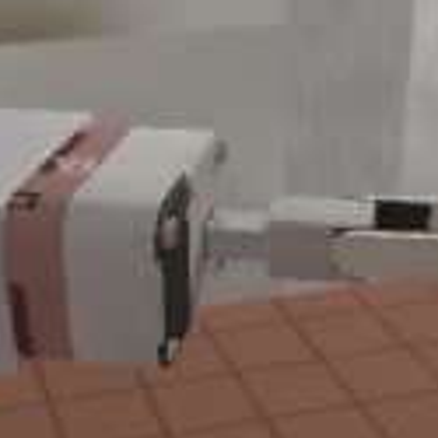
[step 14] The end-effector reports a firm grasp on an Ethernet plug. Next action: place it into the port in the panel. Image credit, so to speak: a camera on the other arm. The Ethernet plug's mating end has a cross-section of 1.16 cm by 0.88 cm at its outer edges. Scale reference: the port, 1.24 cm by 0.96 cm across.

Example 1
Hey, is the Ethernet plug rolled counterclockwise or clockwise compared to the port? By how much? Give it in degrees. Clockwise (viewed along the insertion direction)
Hard to tell from this view: somewhere between 29.0° clockwise and 4.0° counterclockwise. A closer look or another angle would help.

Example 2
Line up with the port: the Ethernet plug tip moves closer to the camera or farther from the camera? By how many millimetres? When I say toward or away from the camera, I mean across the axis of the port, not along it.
Can't tell exactly from this view: probably between 8.0 mm closer and 10.0 mm farther. A closer look or another angle would help.

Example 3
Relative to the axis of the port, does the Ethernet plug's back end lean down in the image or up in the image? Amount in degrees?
0.0°

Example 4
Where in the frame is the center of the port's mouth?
(208, 231)

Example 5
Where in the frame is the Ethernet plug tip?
(209, 231)

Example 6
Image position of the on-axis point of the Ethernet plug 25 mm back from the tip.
(313, 238)

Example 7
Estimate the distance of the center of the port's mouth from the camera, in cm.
26.8 cm

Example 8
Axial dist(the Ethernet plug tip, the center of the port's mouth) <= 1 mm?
yes

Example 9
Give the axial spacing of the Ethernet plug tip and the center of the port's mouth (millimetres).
0.1 mm

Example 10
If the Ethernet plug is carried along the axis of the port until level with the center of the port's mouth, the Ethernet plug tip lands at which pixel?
(208, 231)

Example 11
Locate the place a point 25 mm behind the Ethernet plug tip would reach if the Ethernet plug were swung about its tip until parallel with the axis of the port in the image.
(313, 238)
